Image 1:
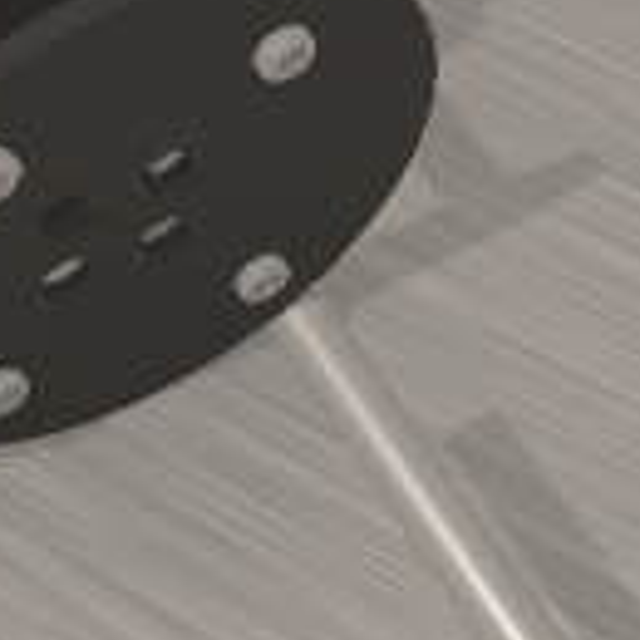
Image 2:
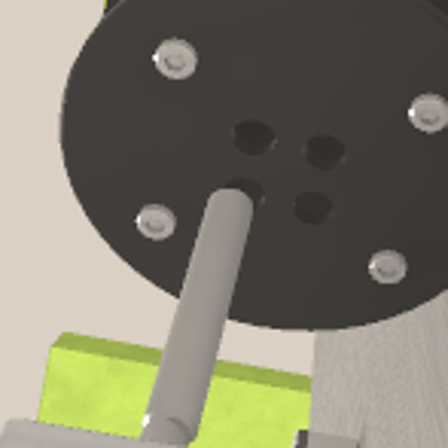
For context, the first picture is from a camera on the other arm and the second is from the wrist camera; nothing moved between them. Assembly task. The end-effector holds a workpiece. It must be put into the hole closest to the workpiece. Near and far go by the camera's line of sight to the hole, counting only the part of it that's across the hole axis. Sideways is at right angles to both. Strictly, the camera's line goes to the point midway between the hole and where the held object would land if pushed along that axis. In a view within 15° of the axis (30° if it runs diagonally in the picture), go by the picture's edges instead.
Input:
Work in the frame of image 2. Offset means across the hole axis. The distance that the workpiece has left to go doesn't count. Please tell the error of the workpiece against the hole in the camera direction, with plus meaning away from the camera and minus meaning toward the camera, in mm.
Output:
-2 mm
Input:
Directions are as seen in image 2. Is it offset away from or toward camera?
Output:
Toward
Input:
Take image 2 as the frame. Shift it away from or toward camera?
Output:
Away
